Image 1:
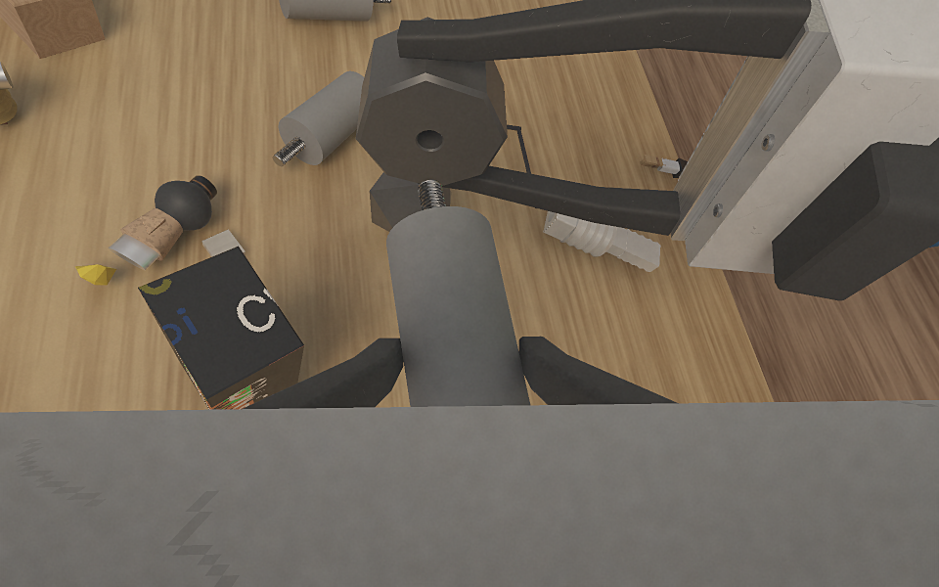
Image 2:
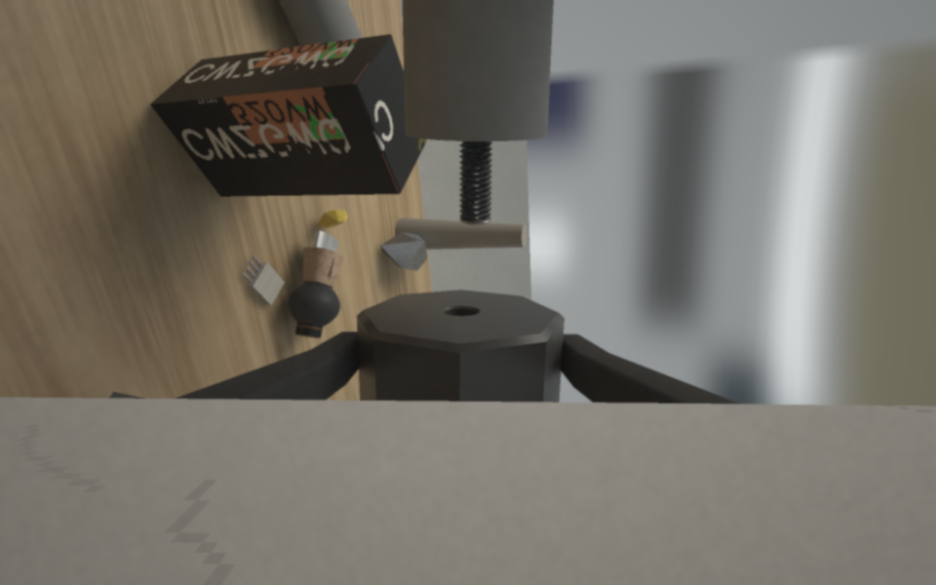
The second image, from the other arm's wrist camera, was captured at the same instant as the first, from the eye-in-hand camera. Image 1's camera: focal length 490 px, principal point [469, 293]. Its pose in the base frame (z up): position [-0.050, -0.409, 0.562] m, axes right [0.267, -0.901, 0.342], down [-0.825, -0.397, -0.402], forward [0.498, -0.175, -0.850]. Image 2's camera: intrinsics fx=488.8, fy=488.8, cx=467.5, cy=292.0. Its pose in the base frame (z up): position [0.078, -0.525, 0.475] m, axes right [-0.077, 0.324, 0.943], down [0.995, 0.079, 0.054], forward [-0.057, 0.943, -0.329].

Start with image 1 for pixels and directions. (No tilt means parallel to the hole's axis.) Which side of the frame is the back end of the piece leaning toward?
Right
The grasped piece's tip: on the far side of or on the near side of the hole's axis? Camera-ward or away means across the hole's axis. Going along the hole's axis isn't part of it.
near side
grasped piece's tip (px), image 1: [429, 187]
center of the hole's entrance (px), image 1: [429, 141]
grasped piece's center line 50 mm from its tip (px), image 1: [455, 327]
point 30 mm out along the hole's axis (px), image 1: [427, 210]
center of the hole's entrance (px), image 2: [460, 310]
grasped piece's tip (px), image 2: [475, 221]
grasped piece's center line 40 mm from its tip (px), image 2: [477, 38]
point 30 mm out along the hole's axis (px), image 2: [462, 192]
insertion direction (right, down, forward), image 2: [-0.02, 0.97, 0.23]
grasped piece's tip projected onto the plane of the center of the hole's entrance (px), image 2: [473, 311]
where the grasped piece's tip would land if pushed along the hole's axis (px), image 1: [431, 134]
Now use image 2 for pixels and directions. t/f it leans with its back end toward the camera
true
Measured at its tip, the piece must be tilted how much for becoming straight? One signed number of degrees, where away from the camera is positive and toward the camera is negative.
-10°
